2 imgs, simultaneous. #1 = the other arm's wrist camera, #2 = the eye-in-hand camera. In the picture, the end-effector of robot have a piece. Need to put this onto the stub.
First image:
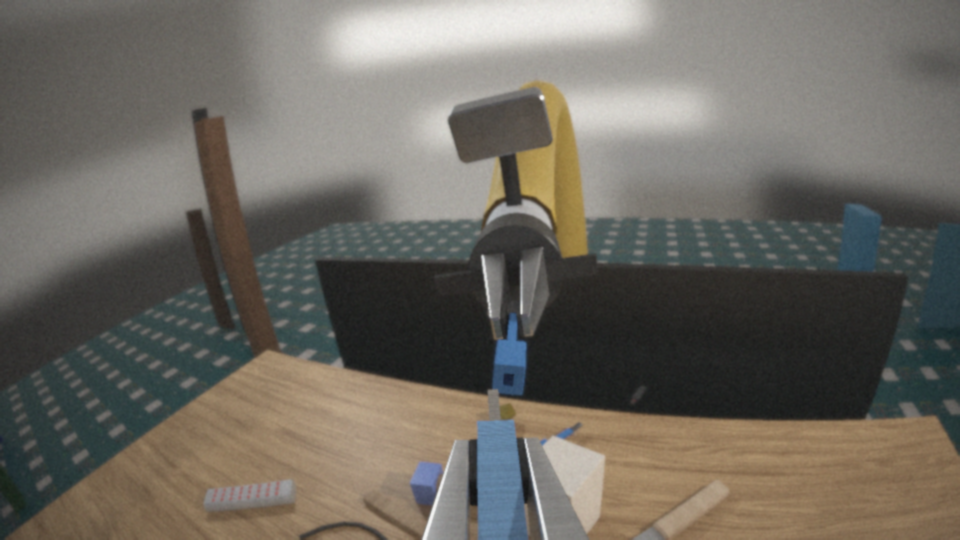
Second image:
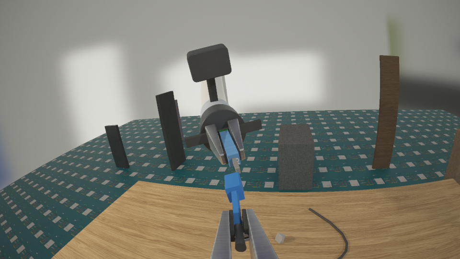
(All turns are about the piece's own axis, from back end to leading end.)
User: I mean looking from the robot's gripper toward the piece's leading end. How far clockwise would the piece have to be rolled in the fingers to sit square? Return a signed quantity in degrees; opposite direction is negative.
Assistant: 13
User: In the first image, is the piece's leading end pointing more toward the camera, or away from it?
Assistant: Toward
